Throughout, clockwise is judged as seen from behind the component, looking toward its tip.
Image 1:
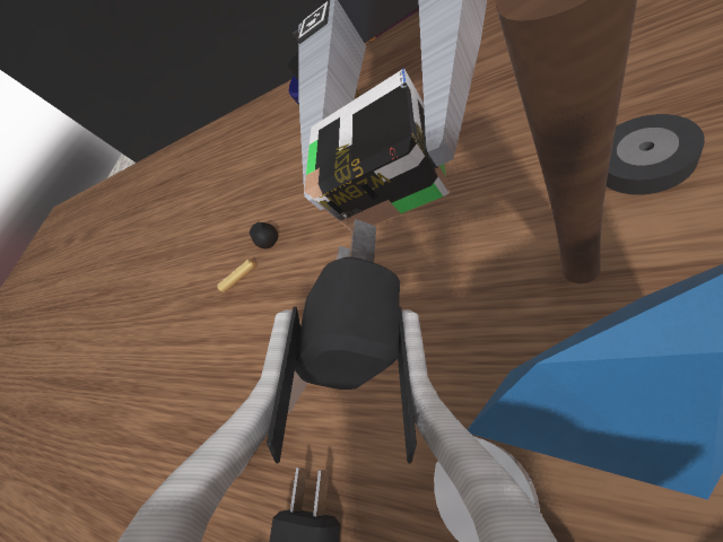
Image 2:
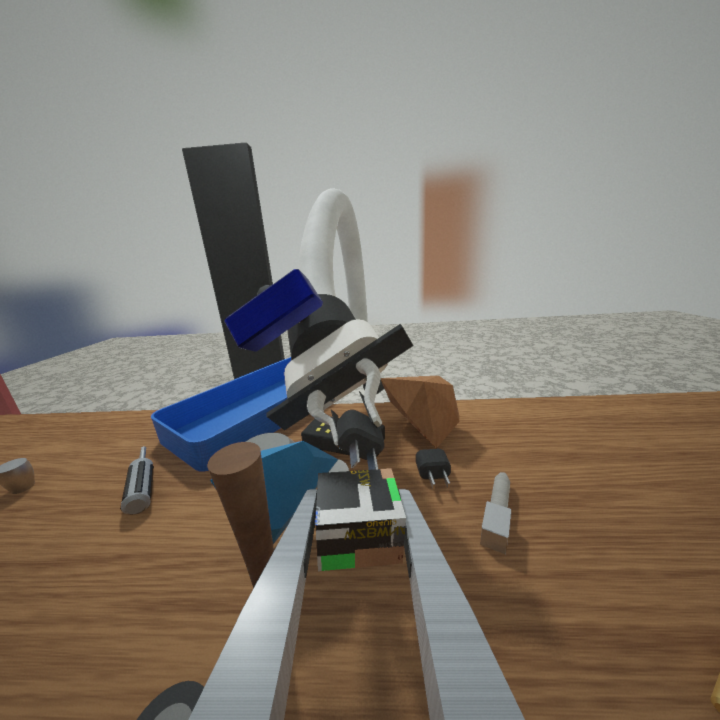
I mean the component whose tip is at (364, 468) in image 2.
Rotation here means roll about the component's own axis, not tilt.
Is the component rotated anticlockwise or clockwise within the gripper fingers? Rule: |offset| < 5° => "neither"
clockwise
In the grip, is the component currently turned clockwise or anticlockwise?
clockwise
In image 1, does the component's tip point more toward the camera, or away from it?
away
